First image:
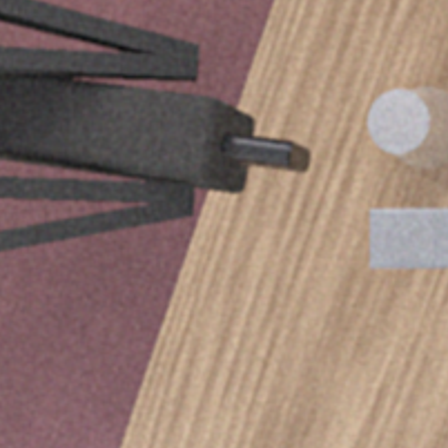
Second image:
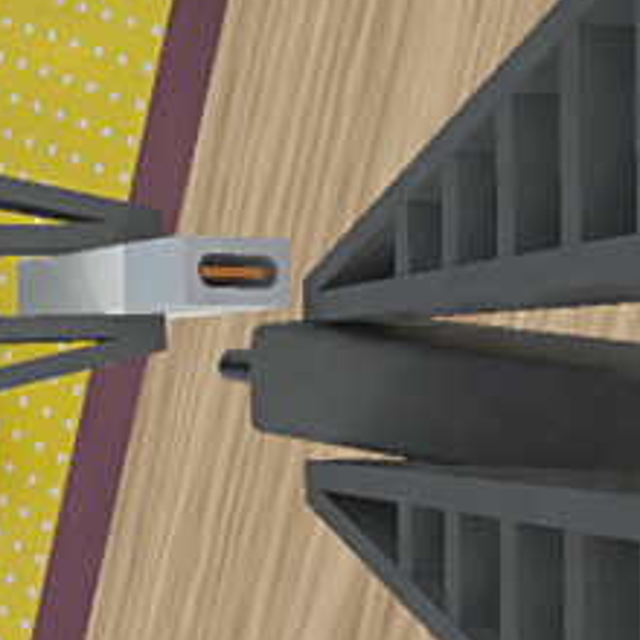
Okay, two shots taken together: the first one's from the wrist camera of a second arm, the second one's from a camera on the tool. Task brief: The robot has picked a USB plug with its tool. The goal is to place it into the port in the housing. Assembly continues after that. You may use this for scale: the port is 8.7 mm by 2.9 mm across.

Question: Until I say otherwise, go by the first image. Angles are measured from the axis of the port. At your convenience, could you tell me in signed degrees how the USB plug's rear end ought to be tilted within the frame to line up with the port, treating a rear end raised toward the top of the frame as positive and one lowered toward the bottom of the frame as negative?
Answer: -8°

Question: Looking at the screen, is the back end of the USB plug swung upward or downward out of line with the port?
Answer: upward

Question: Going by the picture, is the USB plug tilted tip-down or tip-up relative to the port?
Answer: tip-down

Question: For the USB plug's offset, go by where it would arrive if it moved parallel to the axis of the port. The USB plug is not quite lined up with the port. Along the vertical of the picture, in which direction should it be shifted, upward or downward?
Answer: Downward

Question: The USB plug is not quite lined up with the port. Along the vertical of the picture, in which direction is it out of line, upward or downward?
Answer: Upward

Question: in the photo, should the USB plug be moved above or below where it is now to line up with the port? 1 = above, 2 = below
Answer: 2

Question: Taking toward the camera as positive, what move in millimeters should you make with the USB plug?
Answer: -4.3 mm

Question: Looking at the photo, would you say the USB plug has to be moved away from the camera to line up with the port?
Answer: Yes

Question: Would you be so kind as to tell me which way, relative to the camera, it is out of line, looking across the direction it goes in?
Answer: Toward the camera
